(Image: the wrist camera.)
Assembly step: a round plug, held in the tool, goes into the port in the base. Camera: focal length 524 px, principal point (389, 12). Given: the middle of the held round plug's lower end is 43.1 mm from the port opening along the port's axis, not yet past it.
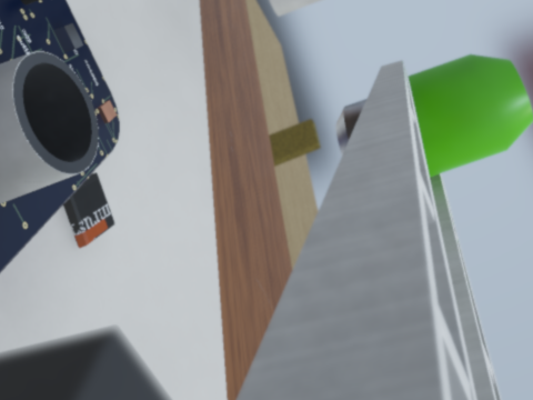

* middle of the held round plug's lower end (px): (346, 150)
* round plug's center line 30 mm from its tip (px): (482, 103)
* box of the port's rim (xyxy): [22, 63, 91, 162]
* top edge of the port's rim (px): (44, 63)
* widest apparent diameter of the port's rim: 104 px
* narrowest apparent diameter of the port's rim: 61 px
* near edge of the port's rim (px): (26, 116)
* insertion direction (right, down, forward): [-0.93, 0.35, -0.07]
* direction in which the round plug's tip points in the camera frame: [-0.94, 0.33, 0.03]
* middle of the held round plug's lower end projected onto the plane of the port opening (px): (146, 229)
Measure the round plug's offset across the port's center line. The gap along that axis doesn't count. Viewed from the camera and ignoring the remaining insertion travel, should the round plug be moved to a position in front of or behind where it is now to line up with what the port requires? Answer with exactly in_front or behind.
in_front
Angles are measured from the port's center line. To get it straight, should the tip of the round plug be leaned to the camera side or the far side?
Lean it 6° to the camera side.
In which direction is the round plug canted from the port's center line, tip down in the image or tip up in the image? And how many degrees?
up, 2°
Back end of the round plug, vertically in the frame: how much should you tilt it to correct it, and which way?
2°, up
